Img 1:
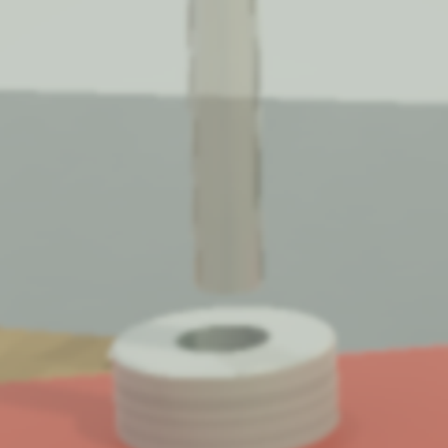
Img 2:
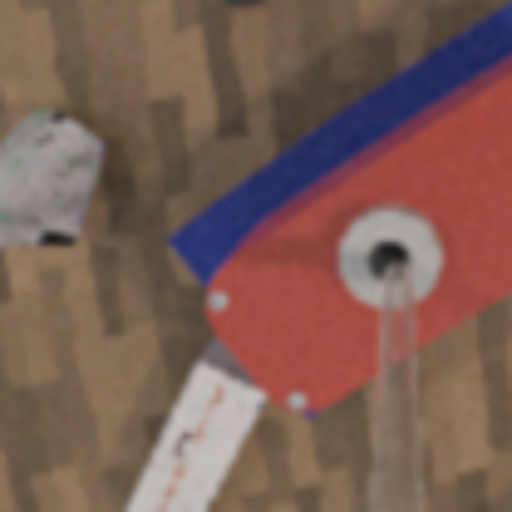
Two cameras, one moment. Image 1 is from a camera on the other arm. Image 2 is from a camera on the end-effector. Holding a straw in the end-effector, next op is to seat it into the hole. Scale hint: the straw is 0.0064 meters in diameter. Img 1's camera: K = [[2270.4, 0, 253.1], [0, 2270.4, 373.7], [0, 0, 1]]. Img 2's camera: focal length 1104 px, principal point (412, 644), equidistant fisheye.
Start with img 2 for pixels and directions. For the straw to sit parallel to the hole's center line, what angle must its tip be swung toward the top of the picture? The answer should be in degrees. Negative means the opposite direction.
-1

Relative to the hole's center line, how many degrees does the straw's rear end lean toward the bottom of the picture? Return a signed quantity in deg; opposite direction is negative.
1

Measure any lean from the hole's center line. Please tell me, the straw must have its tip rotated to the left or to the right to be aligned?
To the right.

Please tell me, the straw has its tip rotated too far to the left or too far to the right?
Too far to the left.

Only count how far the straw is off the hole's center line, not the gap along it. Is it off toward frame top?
No

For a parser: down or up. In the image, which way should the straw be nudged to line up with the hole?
up
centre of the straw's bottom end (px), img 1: (229, 283)
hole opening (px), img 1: (222, 338)
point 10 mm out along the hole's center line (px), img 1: (216, 236)
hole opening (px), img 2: (389, 261)
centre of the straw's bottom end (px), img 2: (398, 277)
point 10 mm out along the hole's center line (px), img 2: (386, 273)
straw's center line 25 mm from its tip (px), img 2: (398, 315)
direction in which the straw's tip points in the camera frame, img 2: [-0.01, -0.58, 0.81]
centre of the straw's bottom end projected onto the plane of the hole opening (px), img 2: (400, 270)
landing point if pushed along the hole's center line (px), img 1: (233, 346)
